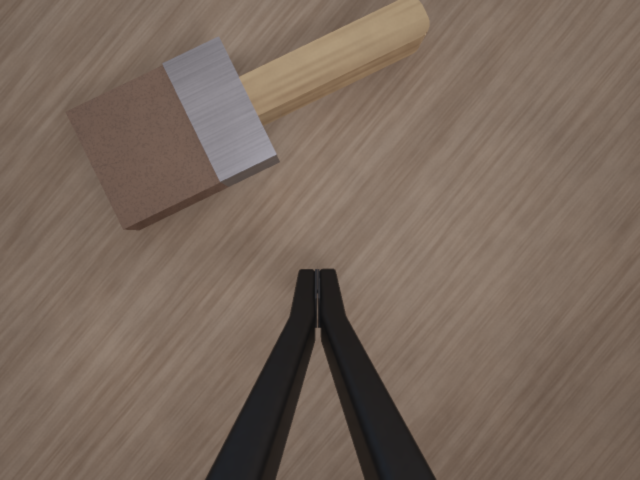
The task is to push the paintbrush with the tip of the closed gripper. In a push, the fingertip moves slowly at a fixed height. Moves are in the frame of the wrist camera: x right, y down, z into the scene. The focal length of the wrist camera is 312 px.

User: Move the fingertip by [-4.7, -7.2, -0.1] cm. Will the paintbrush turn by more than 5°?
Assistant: Yes

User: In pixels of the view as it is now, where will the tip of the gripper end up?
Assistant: [210, 119]

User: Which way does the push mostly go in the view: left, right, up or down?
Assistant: up

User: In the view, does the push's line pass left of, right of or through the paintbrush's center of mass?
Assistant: Left of it

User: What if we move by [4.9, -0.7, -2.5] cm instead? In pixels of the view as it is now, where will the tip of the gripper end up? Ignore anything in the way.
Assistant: [453, 272]
